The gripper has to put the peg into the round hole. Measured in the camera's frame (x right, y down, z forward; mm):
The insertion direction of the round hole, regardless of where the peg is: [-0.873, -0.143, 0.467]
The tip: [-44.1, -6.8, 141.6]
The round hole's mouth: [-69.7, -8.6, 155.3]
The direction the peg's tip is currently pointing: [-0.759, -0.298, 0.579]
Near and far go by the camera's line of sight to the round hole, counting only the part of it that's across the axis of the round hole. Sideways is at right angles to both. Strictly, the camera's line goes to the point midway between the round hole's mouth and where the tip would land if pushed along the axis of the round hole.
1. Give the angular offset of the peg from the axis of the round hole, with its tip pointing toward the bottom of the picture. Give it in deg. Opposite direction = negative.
-10.0

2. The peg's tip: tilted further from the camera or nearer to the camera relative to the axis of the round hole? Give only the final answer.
Further

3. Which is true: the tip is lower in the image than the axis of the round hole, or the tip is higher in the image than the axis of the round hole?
Higher
